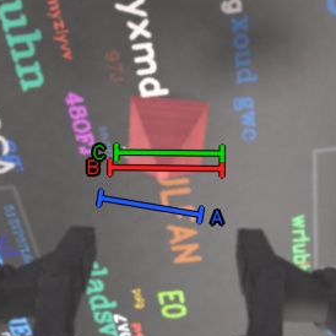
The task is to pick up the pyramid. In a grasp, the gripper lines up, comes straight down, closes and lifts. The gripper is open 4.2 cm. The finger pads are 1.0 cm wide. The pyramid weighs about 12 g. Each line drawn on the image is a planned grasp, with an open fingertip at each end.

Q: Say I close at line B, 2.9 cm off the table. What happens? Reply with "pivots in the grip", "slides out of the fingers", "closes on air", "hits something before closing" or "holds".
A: holds
